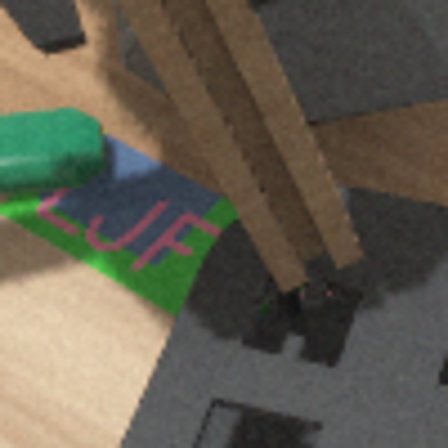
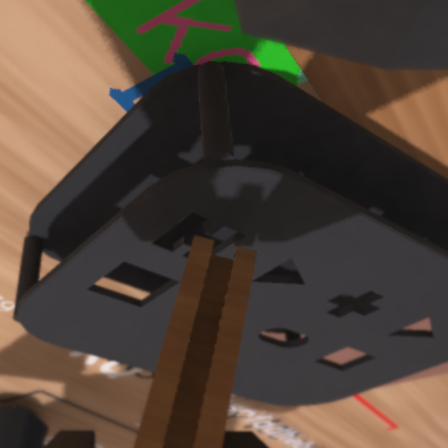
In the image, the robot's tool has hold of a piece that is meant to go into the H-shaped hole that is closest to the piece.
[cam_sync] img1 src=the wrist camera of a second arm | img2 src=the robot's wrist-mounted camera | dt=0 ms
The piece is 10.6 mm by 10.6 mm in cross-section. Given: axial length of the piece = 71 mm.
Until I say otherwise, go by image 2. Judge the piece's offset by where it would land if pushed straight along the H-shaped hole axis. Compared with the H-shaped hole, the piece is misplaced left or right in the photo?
Right

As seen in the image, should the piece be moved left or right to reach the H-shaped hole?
Left

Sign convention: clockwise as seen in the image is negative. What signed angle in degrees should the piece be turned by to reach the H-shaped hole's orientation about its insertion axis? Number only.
-32

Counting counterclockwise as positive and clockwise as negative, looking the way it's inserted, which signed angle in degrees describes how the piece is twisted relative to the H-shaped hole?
32°

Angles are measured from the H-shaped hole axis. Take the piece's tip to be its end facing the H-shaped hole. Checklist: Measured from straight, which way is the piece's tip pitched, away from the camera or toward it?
The tip is pitched 12° away from the camera.

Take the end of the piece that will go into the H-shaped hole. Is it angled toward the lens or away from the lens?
Away from the lens

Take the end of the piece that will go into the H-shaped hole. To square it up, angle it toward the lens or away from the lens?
Toward the lens

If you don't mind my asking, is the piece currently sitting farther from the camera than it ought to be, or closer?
closer

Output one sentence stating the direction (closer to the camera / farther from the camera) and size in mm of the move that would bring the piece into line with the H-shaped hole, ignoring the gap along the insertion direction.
Move it 3.8 mm farther from the camera.

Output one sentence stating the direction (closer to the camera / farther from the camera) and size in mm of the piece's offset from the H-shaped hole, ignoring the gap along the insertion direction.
The piece is 3.8 mm closer to the camera.

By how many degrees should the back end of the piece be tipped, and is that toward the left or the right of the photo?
14°, toward the right.
